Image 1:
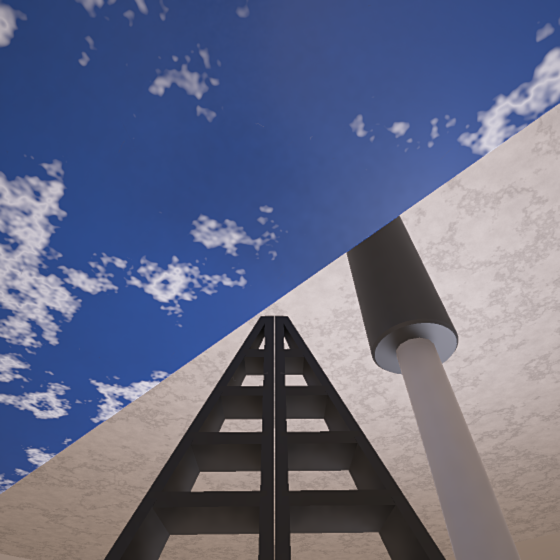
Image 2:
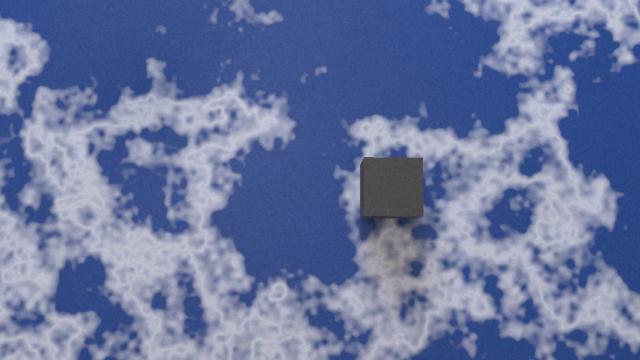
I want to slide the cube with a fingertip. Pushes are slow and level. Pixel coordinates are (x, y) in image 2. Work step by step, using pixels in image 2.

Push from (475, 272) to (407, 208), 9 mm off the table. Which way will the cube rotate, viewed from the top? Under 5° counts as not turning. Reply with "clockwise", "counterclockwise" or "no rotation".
Center of mass: (389, 189)
The line of the push goes through the center of mass.
That leaves almost no lever to turn it.
Answer: no rotation
